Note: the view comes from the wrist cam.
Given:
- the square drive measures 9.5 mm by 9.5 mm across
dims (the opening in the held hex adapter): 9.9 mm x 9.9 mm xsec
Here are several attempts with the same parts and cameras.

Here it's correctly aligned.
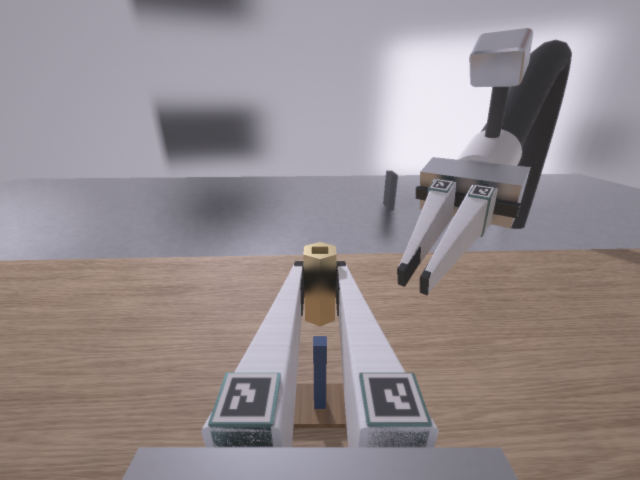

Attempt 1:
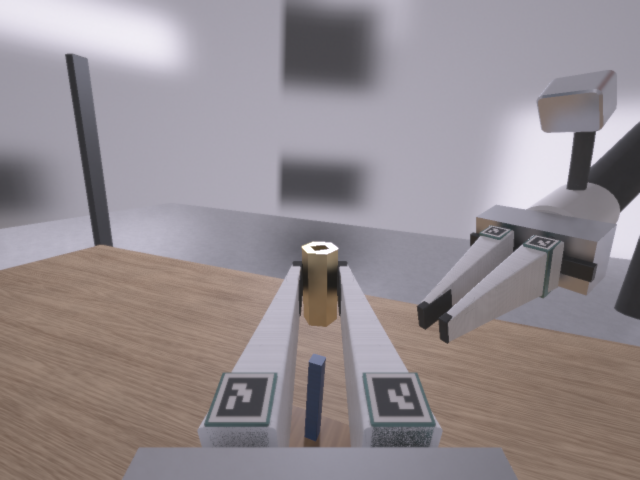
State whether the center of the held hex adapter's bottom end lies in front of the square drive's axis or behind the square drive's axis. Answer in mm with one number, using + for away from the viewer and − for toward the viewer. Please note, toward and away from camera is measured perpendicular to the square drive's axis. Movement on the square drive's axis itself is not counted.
0.0
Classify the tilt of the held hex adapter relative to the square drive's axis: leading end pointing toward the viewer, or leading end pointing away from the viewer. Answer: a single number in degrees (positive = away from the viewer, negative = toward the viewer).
2.9
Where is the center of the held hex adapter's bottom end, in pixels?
(320, 317)
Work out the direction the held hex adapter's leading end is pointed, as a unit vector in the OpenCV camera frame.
[0.00, 0.95, 0.31]

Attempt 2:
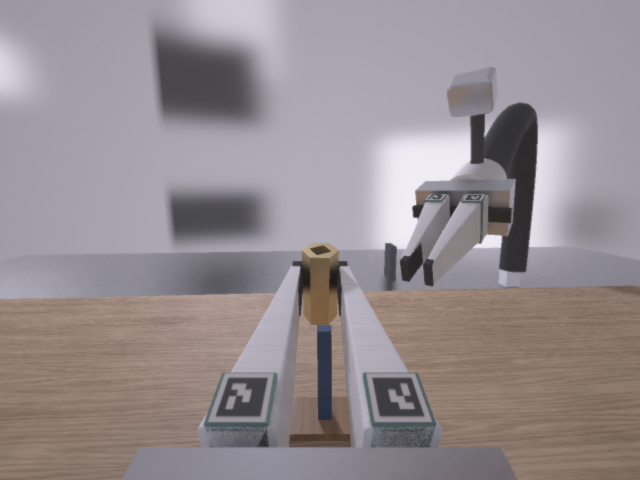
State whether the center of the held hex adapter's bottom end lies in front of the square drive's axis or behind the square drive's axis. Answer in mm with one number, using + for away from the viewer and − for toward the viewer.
2.2
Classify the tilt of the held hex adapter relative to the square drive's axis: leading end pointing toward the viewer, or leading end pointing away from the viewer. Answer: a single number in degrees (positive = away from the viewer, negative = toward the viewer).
15.3
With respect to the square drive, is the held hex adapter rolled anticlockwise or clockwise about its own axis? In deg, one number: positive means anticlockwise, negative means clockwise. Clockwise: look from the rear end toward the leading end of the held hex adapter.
28.3
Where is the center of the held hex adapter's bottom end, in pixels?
(320, 315)
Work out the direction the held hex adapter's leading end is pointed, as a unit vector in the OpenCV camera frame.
[0.00, 0.91, 0.42]

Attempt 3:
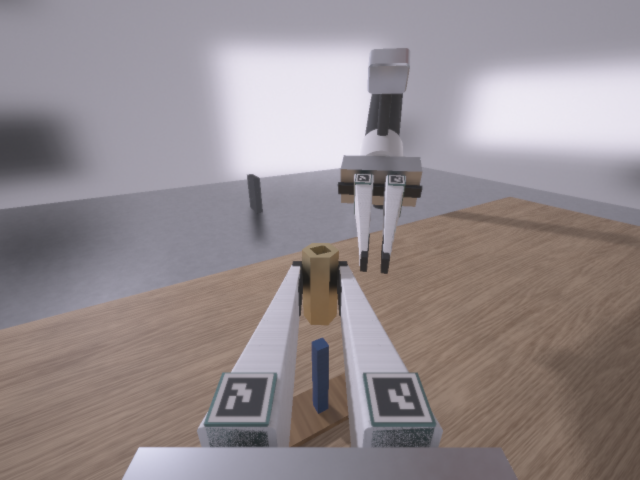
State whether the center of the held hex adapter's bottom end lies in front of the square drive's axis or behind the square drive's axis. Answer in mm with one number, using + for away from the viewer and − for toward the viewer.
0.0
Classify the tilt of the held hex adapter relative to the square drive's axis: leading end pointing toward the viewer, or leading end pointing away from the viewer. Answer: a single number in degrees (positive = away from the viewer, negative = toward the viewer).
0.1
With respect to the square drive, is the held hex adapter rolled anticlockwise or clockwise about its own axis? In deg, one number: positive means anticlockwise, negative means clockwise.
0.0
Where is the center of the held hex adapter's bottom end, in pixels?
(320, 315)
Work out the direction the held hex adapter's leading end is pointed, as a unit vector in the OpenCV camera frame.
[-0.01, 0.91, 0.41]
